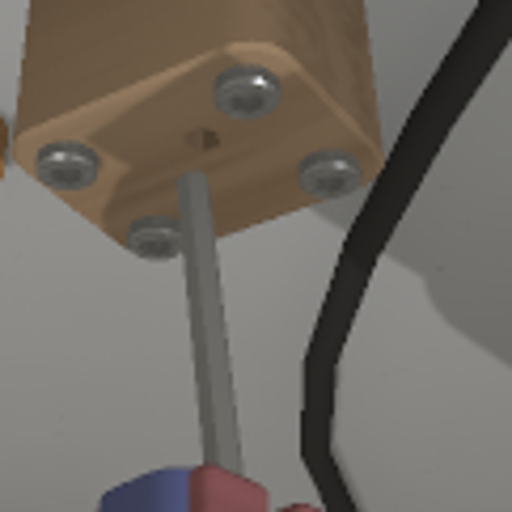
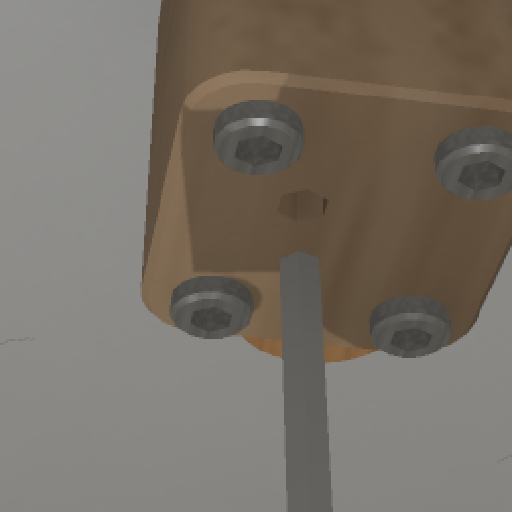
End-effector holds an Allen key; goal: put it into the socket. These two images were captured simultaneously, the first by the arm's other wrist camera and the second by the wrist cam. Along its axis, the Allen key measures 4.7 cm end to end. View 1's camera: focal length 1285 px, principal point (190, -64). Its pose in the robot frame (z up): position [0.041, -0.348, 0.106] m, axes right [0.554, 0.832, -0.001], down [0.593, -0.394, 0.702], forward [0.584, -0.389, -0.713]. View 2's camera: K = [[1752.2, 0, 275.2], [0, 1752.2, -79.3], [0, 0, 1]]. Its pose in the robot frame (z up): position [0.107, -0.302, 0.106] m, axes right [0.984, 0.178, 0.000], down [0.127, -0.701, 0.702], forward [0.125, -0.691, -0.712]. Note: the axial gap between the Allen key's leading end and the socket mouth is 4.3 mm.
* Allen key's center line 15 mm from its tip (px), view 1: (206, 316)
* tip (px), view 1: (191, 179)

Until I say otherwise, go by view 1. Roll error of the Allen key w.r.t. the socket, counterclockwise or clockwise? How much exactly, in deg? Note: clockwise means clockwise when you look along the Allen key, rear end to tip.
12° counterclockwise

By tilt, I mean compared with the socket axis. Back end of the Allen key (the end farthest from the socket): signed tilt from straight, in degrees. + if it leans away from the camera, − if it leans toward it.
-3°

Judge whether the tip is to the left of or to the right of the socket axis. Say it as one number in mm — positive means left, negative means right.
1.0

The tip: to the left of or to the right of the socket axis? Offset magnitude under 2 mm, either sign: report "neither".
neither
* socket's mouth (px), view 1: (201, 139)
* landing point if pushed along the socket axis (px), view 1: (191, 142)
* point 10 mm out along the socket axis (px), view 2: (304, 324)
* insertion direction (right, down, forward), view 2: [0.00, -0.70, 0.71]
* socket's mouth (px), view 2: (302, 205)
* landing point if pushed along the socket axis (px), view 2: (298, 214)
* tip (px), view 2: (299, 264)
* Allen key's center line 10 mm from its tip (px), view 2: (303, 380)
